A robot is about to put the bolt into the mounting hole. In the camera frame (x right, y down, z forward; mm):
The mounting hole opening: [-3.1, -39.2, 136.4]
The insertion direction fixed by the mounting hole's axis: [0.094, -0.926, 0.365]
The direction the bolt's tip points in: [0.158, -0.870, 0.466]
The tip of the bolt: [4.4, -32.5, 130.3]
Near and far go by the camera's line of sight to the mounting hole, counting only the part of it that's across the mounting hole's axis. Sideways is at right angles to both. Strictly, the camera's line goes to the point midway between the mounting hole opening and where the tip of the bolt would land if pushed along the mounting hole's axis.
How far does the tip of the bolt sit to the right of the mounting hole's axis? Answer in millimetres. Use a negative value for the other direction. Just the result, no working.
8.1
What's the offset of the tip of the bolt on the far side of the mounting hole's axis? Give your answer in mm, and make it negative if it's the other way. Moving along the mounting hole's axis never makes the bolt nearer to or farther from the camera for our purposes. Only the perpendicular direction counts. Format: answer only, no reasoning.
-3.7
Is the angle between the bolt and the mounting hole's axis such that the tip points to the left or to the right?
Right
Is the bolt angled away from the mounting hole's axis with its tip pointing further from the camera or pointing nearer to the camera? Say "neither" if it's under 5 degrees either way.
Further
